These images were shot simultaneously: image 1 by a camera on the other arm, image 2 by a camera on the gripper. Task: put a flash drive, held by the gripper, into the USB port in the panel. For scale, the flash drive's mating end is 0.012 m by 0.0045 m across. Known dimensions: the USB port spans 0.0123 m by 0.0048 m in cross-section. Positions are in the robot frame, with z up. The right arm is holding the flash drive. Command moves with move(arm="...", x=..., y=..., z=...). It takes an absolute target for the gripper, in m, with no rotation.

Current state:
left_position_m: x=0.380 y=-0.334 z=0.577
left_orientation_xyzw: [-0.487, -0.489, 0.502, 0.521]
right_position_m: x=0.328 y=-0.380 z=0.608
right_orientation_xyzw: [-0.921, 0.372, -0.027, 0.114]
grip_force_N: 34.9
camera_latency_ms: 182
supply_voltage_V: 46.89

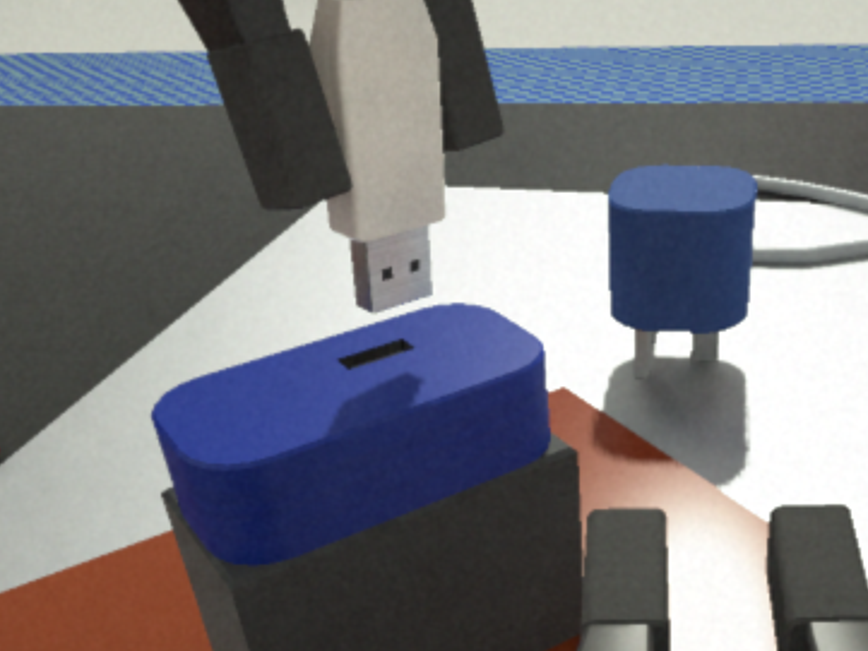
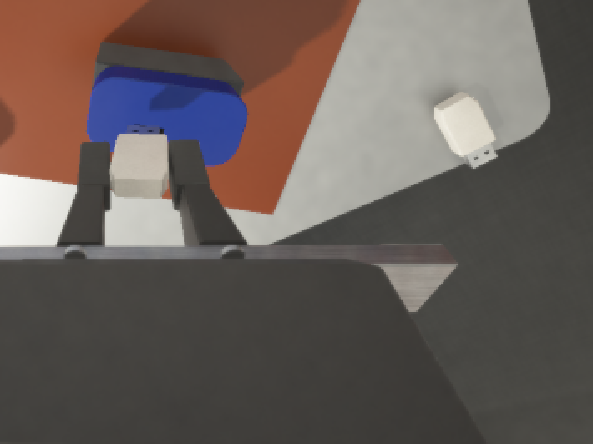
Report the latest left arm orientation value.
[-0.487, -0.489, 0.502, 0.521]
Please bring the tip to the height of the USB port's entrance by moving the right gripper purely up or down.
move(arm="right", x=0.328, y=-0.380, z=0.598)
